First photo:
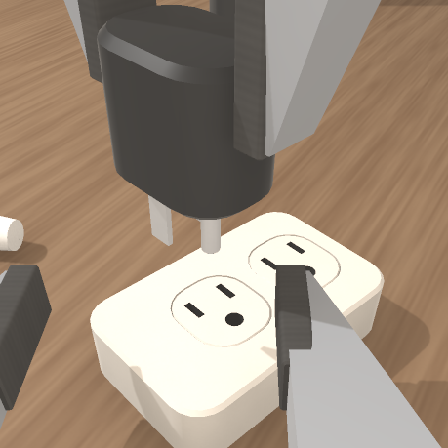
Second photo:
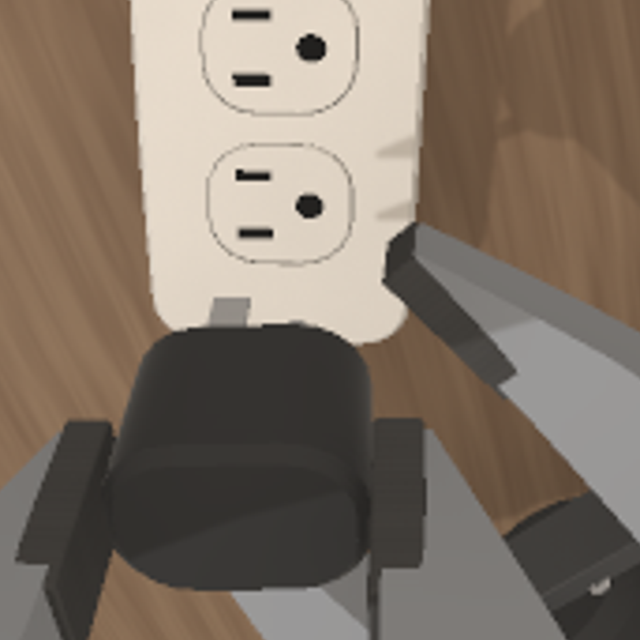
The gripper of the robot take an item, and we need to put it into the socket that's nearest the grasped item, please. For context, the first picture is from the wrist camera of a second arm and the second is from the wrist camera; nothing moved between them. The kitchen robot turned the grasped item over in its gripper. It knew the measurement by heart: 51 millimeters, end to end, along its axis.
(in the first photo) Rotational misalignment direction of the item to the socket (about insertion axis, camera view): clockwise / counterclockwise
counterclockwise

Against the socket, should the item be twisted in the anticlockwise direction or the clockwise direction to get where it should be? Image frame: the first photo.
clockwise

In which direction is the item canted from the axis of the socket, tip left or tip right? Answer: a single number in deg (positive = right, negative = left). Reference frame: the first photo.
0

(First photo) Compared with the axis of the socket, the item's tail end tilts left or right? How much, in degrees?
0°

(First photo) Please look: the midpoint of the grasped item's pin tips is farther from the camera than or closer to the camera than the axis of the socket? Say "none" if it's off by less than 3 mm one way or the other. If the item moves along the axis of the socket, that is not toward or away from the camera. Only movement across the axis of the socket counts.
Closer

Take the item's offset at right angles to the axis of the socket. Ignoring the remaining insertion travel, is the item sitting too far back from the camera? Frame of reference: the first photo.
No.
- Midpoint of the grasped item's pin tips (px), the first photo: (194, 238)
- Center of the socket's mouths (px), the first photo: (221, 309)
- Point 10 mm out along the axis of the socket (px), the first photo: (221, 284)
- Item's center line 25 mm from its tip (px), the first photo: (192, 151)
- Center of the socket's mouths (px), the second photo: (280, 205)
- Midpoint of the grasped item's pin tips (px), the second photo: (264, 330)
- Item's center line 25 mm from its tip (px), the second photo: (251, 417)
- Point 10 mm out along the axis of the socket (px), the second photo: (275, 228)
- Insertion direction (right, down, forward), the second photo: [-0.01, -0.65, 0.76]
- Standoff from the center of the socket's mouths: 31.5 mm
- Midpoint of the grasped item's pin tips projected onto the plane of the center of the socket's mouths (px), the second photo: (280, 246)
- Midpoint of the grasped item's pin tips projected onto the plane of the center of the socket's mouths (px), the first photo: (198, 323)
